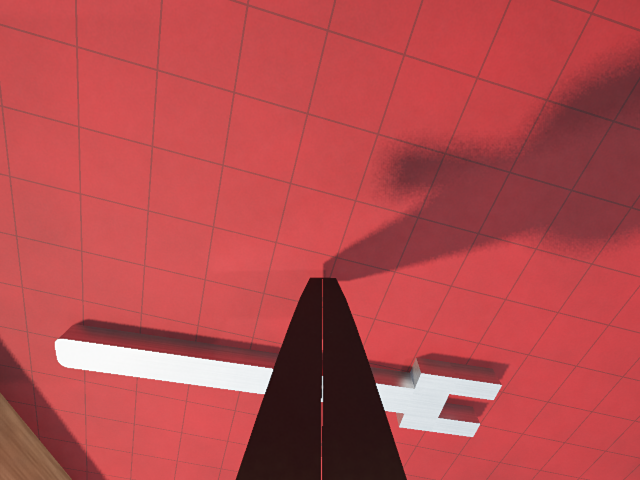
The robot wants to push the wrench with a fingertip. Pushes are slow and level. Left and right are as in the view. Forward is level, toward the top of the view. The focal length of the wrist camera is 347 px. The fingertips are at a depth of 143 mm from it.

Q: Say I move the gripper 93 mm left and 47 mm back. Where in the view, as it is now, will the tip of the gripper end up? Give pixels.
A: [126, 368]

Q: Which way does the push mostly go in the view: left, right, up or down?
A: left

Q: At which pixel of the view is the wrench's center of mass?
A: [300, 377]

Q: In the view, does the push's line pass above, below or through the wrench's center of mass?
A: Above it

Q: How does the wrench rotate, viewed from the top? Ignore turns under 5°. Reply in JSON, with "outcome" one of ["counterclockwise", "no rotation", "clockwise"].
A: {"outcome": "counterclockwise"}

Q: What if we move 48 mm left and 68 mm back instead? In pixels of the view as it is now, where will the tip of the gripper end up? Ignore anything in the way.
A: [225, 401]

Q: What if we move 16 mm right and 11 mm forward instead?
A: [363, 261]
